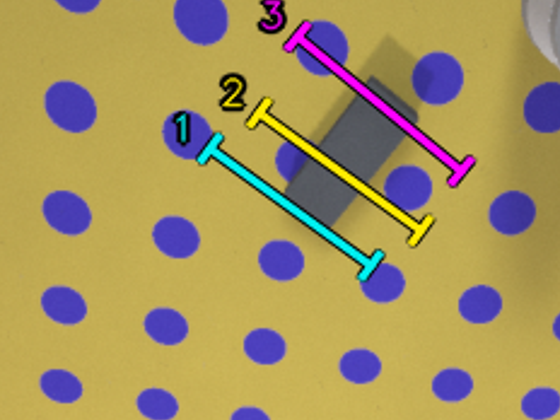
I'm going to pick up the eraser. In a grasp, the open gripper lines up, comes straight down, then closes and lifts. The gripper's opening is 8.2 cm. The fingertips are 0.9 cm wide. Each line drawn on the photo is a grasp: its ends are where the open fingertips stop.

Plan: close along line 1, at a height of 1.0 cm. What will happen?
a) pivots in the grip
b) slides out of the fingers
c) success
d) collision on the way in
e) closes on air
b
